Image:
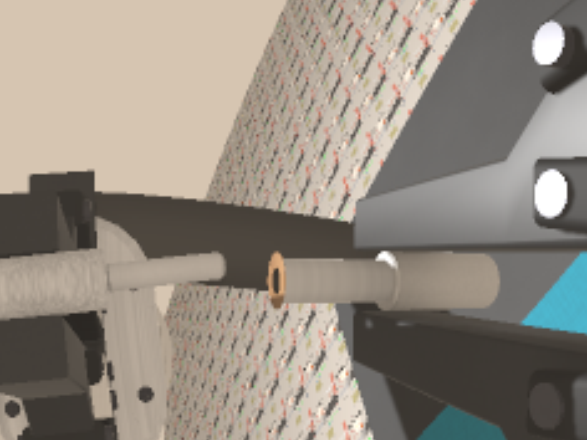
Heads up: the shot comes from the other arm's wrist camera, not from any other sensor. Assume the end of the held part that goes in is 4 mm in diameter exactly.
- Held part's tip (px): (223, 265)
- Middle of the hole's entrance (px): (276, 280)
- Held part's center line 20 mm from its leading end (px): (91, 279)
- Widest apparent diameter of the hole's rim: 27 px
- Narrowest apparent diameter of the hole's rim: 8 px
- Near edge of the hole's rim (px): (280, 281)
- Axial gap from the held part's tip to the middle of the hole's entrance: 9.1 mm
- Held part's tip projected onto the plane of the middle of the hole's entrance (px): (280, 265)
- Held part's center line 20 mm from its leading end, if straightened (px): (90, 264)

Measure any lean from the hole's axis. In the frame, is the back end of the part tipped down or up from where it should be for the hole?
down

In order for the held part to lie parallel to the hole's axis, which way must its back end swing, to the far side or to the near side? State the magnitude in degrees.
2° to the far side

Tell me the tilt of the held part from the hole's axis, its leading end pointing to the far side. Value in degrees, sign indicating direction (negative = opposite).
2
